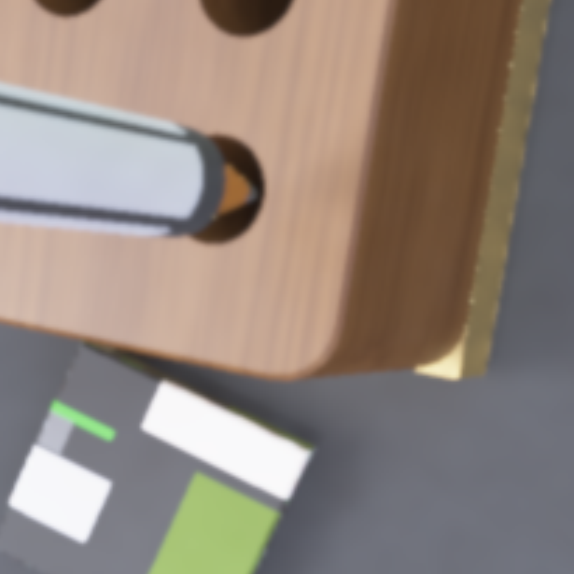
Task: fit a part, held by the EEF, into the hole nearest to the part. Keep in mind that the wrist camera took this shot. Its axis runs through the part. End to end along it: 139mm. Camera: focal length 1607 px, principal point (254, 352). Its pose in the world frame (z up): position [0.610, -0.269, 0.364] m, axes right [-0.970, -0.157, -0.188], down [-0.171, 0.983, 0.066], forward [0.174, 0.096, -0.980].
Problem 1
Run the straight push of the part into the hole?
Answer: No. Move the part 7.5 mm away from the camera. Then guide it straight in.

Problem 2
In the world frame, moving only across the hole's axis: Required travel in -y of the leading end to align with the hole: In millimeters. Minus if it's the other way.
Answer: -0.1

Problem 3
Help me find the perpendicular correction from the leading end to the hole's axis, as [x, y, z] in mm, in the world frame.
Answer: [7.3, 0.1, -1.9]

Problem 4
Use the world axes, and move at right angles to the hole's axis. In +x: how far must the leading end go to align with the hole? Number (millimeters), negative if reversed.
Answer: 7.3

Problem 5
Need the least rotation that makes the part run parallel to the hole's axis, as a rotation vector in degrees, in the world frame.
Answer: [0, 0, 0]
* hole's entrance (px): (215, 189)
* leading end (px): (252, 194)
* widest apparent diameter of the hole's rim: 112 px
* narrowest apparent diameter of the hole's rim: 99 px
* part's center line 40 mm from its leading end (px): (66, 164)
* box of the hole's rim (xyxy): [166, 133, 265, 245]
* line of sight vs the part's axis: 25°
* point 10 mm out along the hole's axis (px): (175, 183)
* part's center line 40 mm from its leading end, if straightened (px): (66, 164)
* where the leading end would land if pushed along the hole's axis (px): (272, 197)
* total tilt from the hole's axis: 0°
